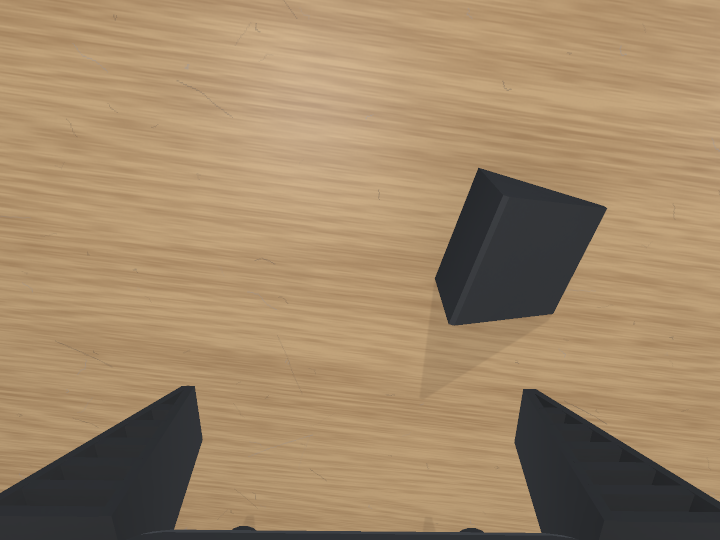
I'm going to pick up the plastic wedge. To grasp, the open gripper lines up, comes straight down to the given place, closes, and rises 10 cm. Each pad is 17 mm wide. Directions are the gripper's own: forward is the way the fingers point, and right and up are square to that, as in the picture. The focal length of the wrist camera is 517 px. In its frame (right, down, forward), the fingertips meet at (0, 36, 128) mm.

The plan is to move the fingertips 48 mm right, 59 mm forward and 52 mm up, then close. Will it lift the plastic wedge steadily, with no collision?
No
